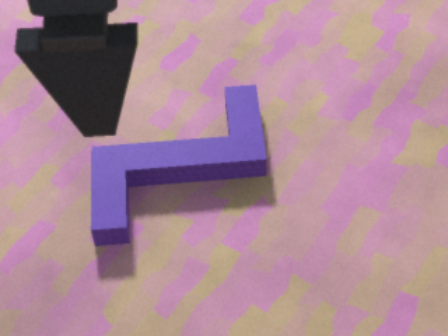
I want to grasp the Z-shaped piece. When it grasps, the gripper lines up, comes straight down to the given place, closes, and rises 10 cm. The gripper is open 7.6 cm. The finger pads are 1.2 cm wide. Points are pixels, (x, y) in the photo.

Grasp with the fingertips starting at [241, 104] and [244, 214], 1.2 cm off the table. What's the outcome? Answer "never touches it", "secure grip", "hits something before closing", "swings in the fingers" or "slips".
hits something before closing
